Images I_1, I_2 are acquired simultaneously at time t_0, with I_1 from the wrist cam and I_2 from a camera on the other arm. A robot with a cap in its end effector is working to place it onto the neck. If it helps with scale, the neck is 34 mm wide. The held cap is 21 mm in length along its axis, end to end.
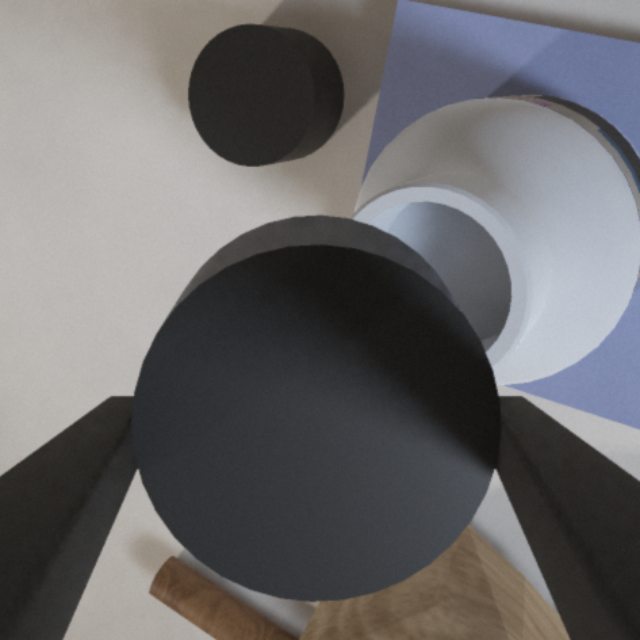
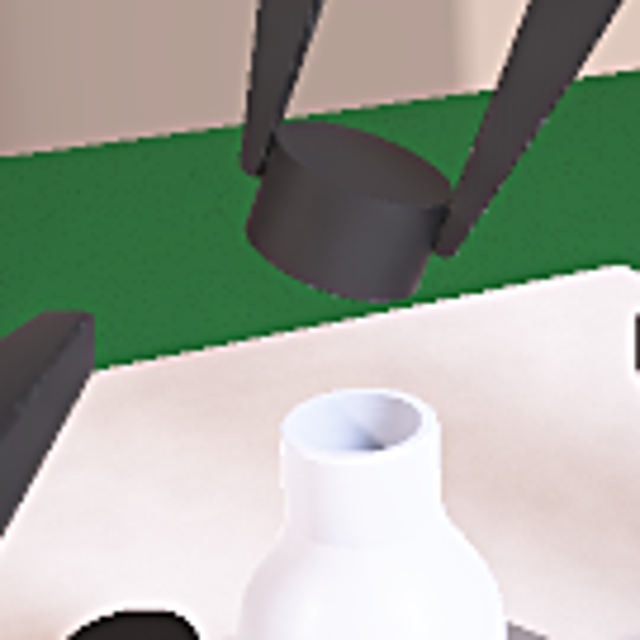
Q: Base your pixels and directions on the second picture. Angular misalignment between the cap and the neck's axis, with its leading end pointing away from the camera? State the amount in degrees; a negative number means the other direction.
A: +6

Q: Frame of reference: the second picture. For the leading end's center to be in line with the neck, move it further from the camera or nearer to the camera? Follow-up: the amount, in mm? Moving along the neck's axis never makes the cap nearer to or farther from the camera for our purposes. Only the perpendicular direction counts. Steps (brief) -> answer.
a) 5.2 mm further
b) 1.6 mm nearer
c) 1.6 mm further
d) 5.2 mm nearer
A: The second picture: leading end at (332, 253), neck at (358, 421)
The first picture: leading end at (316, 365), neck at (425, 287)
Let g be the gap along the axis, d the offset away from the second picture's camera, and s the offset to the right in the second picture
s ≈ -3.3 mm
In the second picture it looks 33.8 mm out along the axis: 0.9 g + 0.44 d = 33.8
In the first picture it looks 0.2 mm across the axis (down is positive): -0.92 d + 0.39 s = 0.2
Solving: g = 38.3 mm, d = -1.6 mm
So: c
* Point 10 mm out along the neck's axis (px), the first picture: (406, 300)
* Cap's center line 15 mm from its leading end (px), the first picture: (316, 406)
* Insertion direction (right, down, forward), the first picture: [0.39, -0.11, 0.91]
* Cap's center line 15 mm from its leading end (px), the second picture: (355, 189)
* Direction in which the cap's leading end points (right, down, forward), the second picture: [-0.33, 0.91, 0.24]
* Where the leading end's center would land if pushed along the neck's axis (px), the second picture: (342, 426)
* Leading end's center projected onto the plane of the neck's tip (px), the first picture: (408, 300)
